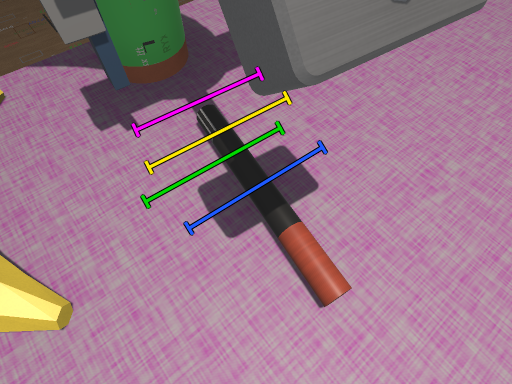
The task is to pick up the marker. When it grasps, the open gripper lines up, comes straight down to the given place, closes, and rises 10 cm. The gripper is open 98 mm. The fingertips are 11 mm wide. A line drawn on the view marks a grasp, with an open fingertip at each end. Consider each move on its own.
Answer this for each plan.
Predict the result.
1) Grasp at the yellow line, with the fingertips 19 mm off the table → The fingers miss it, and close on air.
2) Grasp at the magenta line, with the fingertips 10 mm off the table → The fingers miss it, and close on air.
